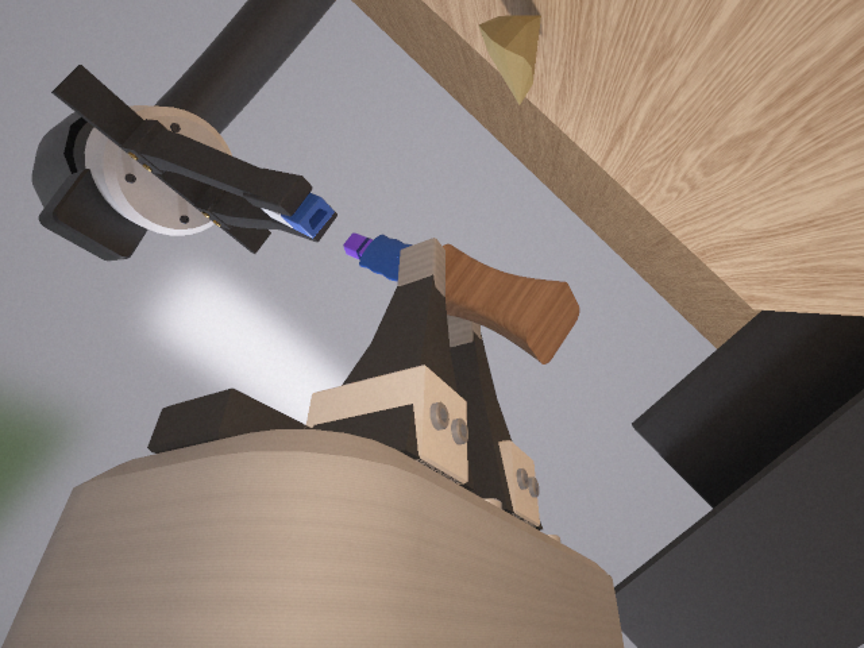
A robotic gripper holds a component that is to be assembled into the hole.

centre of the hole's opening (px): (317, 217)
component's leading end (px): (350, 241)
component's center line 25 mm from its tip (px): (392, 258)
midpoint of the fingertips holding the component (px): (442, 273)
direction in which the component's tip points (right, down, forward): [-0.67, -0.33, 0.66]
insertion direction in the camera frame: [-0.70, -0.37, 0.61]
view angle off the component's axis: 35°
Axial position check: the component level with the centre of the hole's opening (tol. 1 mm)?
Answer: no
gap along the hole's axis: 26 mm
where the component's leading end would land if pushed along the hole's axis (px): (312, 223)
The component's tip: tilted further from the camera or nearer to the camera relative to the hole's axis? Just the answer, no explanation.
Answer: further
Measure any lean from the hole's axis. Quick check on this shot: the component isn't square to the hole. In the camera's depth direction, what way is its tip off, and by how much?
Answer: Away from the camera, 4°
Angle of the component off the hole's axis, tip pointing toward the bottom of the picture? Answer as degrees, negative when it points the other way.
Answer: 2
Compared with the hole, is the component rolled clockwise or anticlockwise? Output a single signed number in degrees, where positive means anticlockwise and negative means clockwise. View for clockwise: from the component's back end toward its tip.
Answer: 0
